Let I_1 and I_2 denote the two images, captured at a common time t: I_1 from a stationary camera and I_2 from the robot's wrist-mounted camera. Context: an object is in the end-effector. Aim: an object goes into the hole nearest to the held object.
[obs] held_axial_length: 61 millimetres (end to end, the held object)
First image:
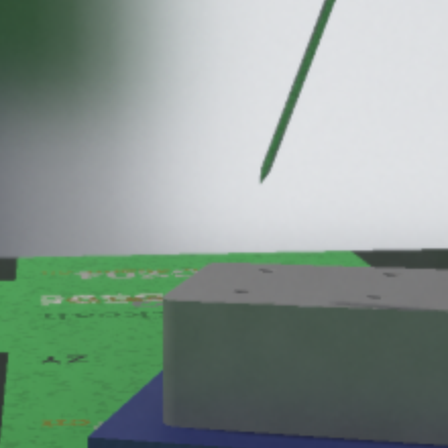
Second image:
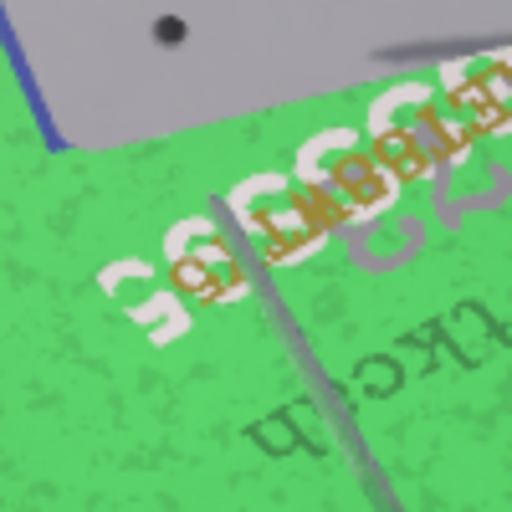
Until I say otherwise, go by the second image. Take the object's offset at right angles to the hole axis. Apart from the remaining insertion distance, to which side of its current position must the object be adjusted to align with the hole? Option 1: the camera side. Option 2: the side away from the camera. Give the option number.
1

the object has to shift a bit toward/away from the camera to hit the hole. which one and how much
toward, 2.9 mm

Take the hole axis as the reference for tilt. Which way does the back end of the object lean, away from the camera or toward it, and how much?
Toward the camera, 6 degrees.

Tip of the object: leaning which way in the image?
Left

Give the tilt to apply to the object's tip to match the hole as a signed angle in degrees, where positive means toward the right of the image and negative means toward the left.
+21°

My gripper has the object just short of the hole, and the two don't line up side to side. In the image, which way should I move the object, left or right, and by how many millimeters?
Left, 6.5 mm

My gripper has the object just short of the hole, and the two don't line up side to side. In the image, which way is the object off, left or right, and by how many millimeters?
Right, 6.5 mm
